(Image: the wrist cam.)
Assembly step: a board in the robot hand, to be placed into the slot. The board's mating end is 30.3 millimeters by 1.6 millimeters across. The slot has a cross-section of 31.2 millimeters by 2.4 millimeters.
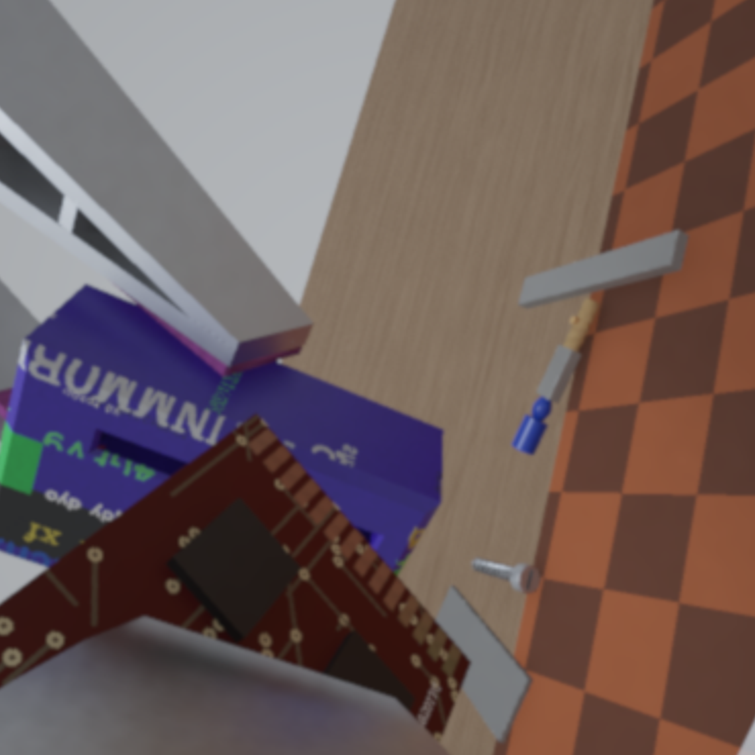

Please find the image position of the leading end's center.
x=360, y=542

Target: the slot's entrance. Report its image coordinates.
x=239, y=495

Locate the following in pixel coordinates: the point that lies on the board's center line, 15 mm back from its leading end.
x=283, y=646

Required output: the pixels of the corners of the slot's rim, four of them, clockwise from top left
x=99, y=433, x=377, y=538, x=369, y=553, x=94, y=451

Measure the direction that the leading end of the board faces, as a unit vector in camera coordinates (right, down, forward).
[0.32, -0.35, 0.88]

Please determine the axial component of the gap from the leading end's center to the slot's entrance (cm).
1.11 cm

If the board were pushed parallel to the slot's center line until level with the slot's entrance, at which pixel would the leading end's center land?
x=371, y=471

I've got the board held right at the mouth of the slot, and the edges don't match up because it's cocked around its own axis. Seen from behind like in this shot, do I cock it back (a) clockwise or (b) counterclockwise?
b

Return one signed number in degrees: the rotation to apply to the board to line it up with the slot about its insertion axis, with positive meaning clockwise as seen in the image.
-21

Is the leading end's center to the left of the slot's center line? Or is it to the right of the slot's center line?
Right

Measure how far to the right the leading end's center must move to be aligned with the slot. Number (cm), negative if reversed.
-1.27

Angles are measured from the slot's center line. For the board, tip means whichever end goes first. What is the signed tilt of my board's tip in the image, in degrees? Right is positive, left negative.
18°

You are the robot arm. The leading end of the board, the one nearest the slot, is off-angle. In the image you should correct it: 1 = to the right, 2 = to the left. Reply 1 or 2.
2

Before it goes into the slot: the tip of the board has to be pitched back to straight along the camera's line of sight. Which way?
Toward the lens

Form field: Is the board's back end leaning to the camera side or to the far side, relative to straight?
The back end leans 3° to the camera side.

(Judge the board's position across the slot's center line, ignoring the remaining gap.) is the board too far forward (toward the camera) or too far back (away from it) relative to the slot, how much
too far forward, 7.5 mm

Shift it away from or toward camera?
Away
